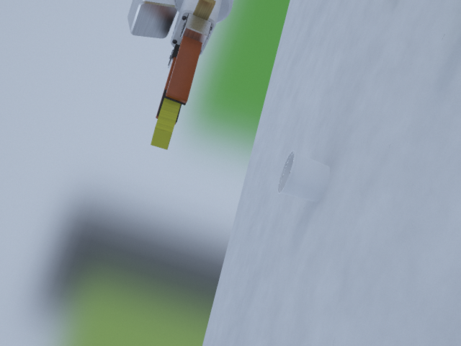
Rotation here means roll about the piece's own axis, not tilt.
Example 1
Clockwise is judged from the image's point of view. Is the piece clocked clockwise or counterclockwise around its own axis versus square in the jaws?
counterclockwise
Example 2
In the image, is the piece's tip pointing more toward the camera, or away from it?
toward
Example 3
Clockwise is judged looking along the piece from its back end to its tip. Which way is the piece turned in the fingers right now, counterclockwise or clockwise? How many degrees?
clockwise, 6 degrees
